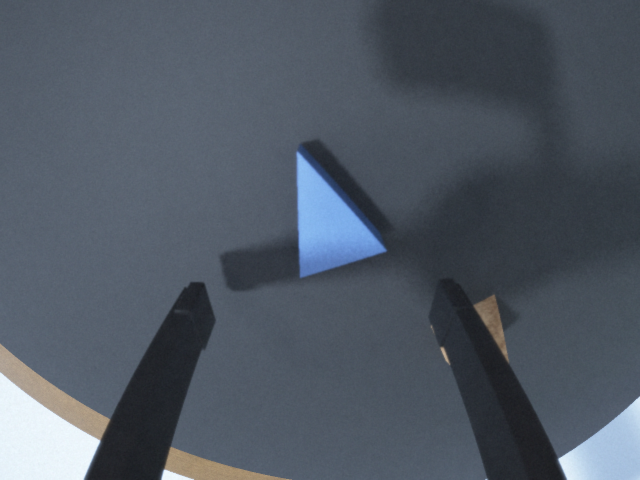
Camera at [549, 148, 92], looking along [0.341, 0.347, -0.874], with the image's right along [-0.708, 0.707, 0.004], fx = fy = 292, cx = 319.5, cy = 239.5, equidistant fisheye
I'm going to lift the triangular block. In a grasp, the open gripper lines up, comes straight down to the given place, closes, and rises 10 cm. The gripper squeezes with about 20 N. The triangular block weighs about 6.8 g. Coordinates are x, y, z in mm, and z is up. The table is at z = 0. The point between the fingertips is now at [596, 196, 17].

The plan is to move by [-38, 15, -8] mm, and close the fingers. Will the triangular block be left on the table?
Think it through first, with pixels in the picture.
Open fingertips: [315, 253] and [517, 248]
Their height above the table: 9 mm
Way in: a finger hits the triangular block at [312, 235].
Answer: Yes.

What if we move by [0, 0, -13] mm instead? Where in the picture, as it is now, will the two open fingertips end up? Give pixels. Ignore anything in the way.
[220, 280] and [422, 277]
